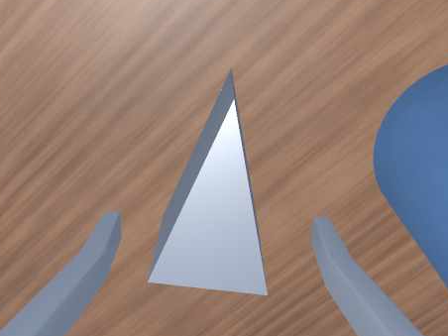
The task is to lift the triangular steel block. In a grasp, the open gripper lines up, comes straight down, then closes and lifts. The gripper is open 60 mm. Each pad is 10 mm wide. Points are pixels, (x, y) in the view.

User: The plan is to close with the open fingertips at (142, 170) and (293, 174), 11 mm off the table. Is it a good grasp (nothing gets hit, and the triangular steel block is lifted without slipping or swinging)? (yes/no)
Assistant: yes
